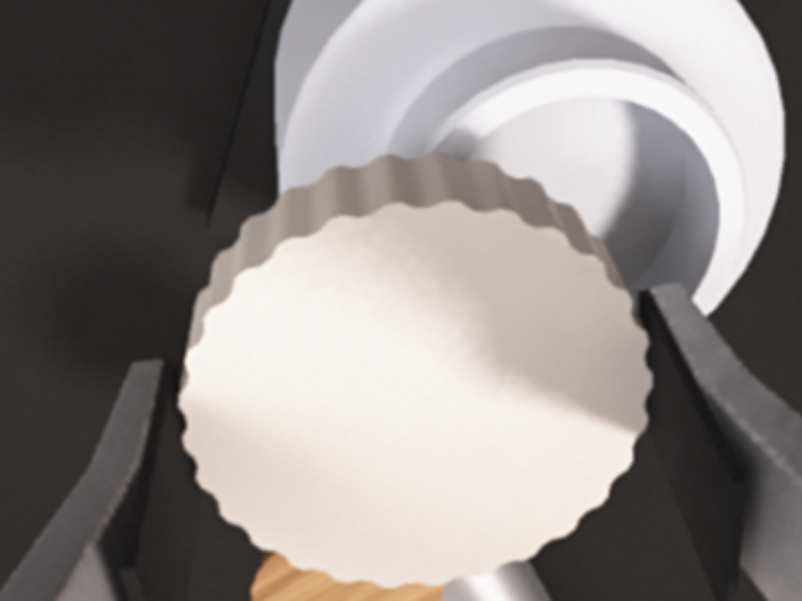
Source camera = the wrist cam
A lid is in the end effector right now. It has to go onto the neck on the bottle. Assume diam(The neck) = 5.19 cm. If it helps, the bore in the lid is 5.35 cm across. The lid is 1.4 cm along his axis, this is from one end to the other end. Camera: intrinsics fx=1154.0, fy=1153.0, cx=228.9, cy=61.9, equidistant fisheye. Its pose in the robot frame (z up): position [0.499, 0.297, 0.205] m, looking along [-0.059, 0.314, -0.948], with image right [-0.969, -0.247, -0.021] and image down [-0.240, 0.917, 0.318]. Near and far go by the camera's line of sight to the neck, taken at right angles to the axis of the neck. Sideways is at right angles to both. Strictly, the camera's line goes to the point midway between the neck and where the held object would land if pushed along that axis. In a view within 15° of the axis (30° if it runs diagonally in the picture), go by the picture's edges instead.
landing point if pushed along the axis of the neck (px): [403, 322]
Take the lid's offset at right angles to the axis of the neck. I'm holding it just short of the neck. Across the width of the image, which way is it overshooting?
To the left.
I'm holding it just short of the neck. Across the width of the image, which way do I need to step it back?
To the right.
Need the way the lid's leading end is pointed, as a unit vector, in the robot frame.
[-0.04, 0.00, -1.00]
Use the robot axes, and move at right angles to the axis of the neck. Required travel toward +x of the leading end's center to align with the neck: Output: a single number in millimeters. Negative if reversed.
-19.3
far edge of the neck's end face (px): [617, 379]
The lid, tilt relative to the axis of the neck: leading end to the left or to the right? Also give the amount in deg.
right, 2.1 deg
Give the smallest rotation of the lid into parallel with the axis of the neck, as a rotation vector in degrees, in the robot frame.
[0, -3, 0]
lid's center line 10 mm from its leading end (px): [416, 398]
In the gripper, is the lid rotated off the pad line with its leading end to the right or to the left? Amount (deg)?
0.0 deg
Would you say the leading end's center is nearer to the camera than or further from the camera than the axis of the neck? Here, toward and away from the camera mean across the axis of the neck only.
further
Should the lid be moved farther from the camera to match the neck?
No
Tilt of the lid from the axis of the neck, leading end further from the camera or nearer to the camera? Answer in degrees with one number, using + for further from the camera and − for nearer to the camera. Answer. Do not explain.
1.4
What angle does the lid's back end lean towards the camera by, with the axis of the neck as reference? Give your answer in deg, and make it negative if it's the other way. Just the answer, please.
1.4
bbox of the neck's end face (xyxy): [396, 70, 743, 392]
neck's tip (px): [575, 242]
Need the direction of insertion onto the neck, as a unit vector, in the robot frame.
[0.00, 0.00, -1.00]
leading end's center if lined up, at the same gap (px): [591, 272]
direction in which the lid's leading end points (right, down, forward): [0.06, -0.31, 0.95]
